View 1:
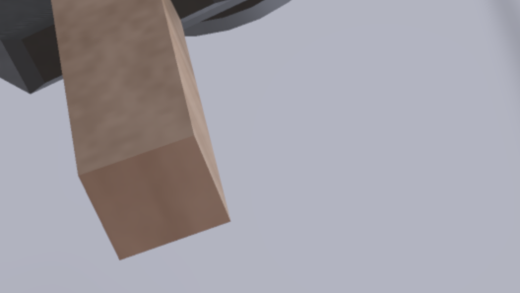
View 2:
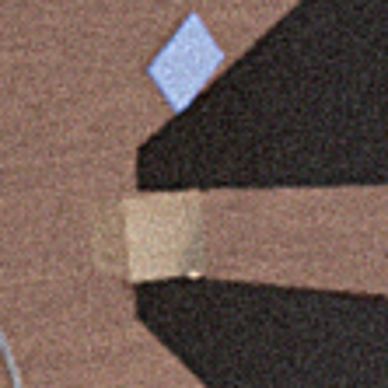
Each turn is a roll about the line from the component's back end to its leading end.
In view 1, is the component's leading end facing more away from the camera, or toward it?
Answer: Toward

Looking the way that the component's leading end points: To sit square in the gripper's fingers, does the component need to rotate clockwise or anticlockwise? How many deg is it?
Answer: Clockwise, 7°
